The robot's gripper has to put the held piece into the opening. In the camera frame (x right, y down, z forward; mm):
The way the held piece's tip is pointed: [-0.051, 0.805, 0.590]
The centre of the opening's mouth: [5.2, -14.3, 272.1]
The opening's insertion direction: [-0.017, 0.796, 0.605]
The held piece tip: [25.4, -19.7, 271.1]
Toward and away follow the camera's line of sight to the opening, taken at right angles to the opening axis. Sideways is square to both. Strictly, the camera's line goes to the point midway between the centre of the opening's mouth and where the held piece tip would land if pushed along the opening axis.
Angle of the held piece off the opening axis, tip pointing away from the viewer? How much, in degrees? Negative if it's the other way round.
-1

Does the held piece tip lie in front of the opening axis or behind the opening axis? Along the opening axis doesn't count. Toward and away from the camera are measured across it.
behind

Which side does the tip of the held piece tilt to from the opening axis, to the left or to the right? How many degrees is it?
left, 2 degrees

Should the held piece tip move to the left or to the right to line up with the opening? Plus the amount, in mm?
left, 19.8 mm
